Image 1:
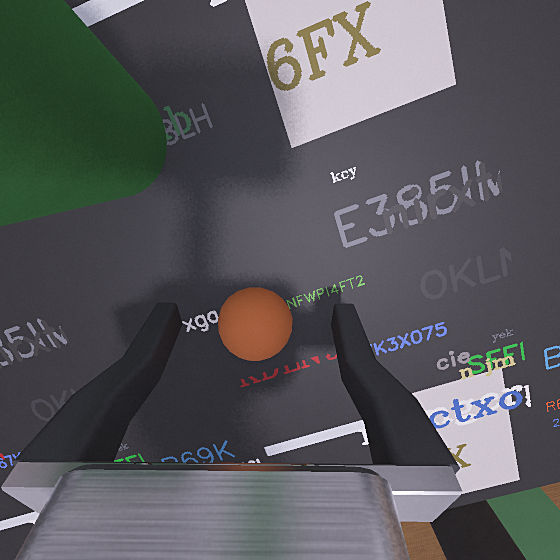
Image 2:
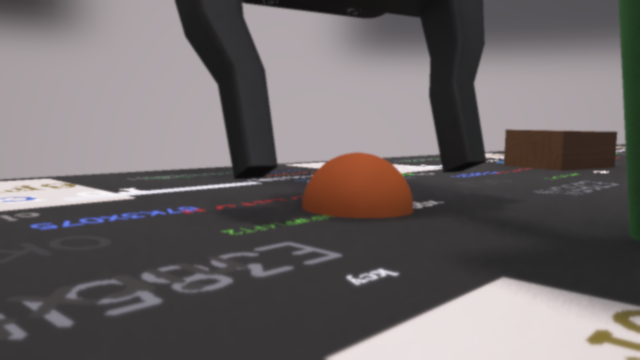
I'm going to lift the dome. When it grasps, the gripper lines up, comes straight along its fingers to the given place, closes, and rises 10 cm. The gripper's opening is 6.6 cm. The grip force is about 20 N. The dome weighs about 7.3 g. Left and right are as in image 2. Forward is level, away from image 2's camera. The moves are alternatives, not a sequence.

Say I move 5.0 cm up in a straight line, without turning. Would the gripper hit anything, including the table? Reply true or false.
false

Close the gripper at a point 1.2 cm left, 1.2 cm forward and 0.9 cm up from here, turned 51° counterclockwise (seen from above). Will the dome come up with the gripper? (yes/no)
no
